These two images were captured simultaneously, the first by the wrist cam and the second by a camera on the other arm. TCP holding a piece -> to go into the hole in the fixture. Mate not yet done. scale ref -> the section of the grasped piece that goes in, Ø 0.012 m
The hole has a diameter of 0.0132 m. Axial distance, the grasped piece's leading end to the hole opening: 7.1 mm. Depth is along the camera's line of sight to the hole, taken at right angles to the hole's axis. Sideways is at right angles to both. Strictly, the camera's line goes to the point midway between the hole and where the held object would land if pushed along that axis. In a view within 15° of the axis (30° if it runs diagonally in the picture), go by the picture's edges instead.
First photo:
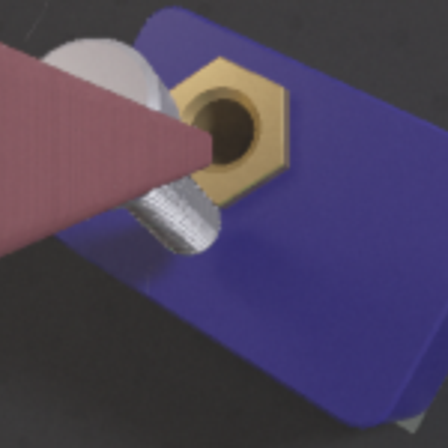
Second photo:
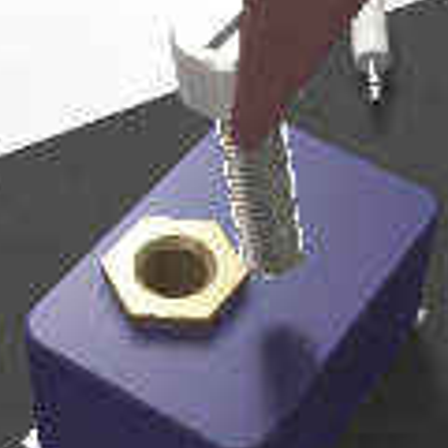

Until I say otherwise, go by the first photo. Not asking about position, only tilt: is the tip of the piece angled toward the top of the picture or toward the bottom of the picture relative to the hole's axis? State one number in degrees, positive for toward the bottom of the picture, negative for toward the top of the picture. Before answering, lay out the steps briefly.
Tip at (189, 224)
10 mm back along its center line: (173, 207)
If it were straight, that would be at (168, 217)
The difference has a component of 11.1 px toward the top of the picture
At about 5.76 px/mm, that's 11.1 / 5.76 = 1.9 mm
Its rear end leans asin(1.9 / 10) = 11° that way, so its tip points toward the bottom of the picture
Answer: 11
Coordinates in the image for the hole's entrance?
(218, 130)
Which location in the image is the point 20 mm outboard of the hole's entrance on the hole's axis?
(178, 107)
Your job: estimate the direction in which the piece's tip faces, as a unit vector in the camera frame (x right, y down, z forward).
[0.36, 0.36, 0.86]
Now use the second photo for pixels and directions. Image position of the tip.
(273, 258)
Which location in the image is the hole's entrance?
(175, 266)
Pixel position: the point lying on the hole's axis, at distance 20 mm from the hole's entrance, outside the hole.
(176, 195)
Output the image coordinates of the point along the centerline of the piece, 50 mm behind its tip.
(238, 45)
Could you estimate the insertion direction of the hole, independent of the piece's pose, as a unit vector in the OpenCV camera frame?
[-0.07, 0.71, 0.70]
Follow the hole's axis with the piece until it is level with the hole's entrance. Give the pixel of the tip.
(271, 282)
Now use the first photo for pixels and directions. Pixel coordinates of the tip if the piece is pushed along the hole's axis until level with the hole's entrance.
(203, 229)
